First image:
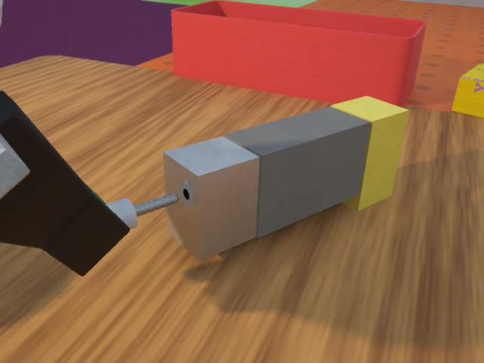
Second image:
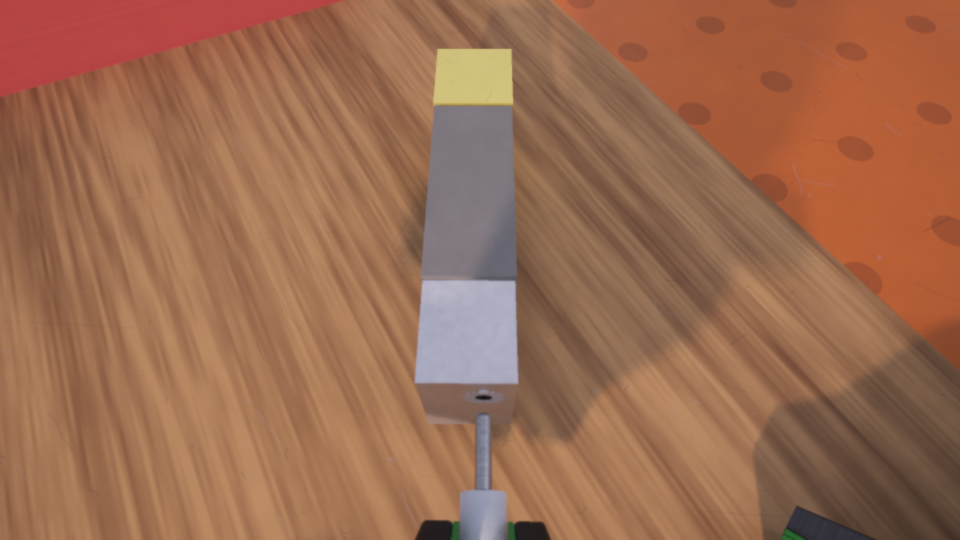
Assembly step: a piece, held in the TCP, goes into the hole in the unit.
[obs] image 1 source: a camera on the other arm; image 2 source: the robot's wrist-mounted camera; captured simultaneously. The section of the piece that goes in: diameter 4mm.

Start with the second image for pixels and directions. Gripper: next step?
It's lined up and straight, so slide it straight in.
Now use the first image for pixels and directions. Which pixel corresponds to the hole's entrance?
[186, 194]
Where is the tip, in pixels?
[176, 197]
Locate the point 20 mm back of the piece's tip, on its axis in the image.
[124, 214]
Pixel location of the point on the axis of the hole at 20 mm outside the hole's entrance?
[136, 210]
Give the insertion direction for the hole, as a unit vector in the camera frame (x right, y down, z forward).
[0.79, -0.27, 0.56]
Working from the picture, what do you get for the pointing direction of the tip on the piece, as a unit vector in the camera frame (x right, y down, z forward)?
[0.78, -0.28, 0.55]
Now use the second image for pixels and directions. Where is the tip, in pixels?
[483, 414]
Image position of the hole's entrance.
[483, 397]
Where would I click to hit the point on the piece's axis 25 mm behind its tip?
[483, 527]
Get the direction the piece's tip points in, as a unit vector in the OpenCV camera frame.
[0.01, -0.86, 0.51]
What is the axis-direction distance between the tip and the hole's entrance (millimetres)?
4.2 mm
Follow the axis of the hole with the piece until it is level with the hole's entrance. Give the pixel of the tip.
[483, 397]
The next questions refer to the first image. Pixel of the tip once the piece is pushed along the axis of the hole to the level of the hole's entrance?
[186, 194]
